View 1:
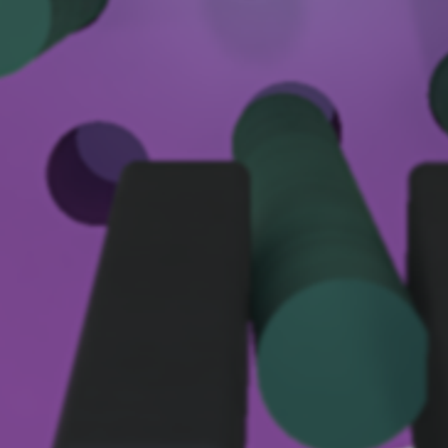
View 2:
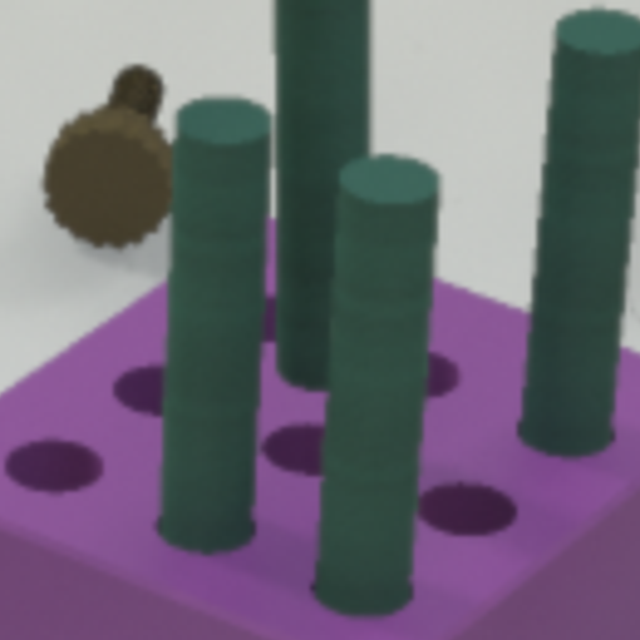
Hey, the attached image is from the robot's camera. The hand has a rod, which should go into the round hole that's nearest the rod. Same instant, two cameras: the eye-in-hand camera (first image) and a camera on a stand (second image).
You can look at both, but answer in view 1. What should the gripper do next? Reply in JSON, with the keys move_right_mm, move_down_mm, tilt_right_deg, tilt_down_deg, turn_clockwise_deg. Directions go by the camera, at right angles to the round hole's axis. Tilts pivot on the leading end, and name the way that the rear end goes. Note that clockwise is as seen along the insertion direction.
{"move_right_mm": 0.6, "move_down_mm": 0.3, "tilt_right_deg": -3, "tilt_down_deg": -2, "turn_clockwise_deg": 0}
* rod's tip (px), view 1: (282, 143)
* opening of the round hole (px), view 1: (289, 134)
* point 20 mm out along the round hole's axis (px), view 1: (290, 168)
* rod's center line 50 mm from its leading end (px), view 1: (323, 289)
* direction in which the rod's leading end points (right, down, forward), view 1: [-0.07, -0.03, 1.00]
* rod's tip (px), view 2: (323, 367)
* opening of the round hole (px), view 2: (311, 449)
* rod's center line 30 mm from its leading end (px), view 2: (323, 69)
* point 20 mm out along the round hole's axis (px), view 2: (322, 256)
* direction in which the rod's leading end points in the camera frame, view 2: [0.04, 0.75, 0.66]
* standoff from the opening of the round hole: 8.5 mm
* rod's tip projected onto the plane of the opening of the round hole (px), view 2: (318, 448)
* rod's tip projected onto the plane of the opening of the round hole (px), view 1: (282, 130)
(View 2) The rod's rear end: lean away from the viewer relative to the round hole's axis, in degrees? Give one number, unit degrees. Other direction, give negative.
-0.8
